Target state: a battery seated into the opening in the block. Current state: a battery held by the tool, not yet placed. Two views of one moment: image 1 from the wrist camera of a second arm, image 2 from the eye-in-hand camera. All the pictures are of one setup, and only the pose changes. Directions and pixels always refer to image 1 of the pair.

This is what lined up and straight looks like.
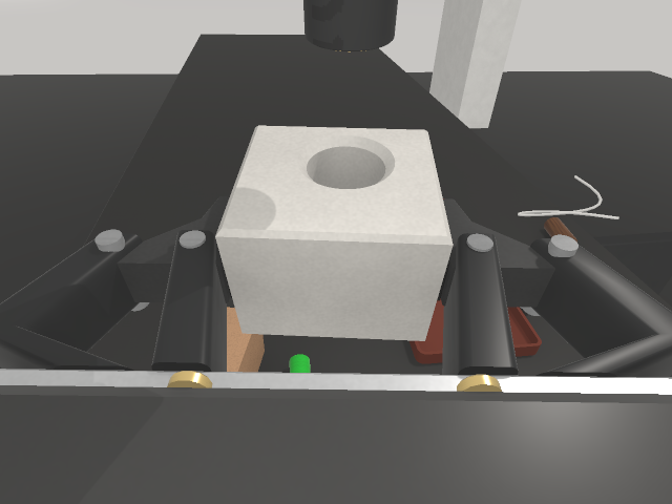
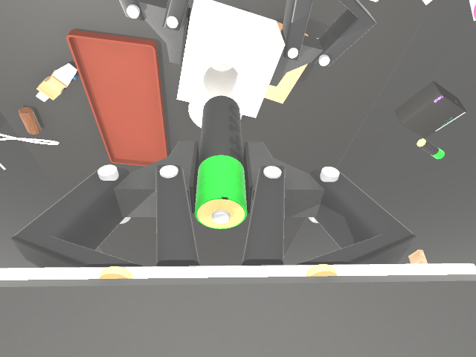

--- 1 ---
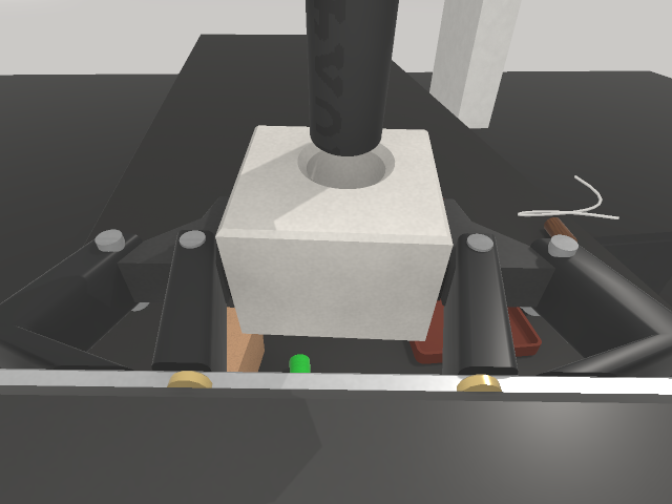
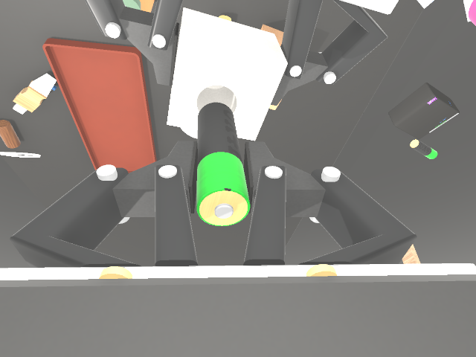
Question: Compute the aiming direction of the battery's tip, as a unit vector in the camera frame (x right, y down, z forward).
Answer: [-0.02, 0.61, 0.79]

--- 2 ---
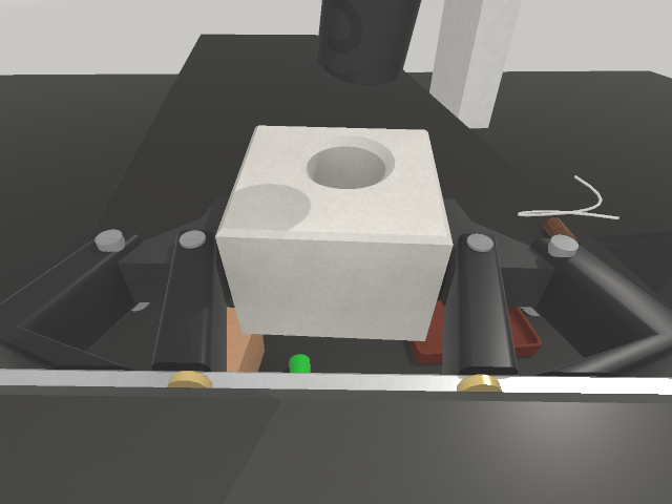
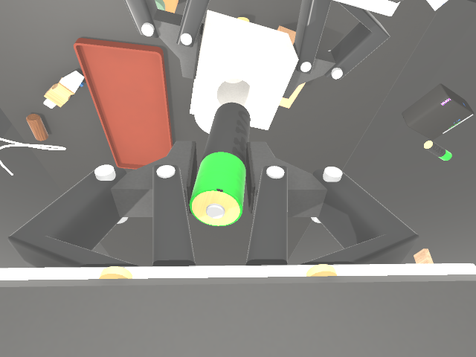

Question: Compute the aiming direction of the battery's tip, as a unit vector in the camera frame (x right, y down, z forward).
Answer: [-0.14, 0.63, 0.76]

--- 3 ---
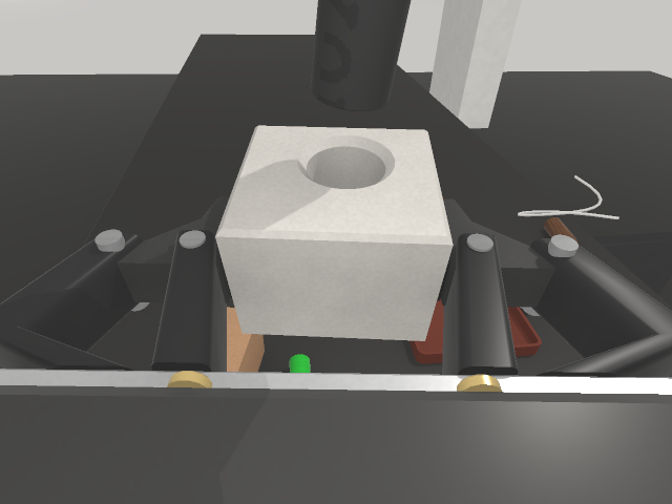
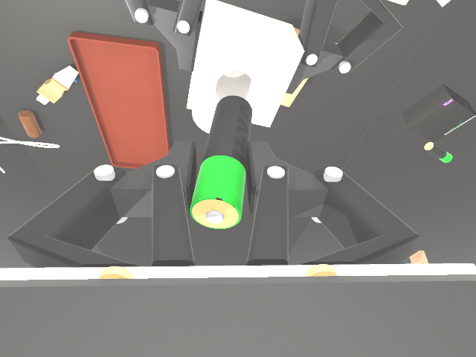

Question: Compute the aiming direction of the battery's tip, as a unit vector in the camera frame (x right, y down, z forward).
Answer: [-0.13, 0.72, 0.68]
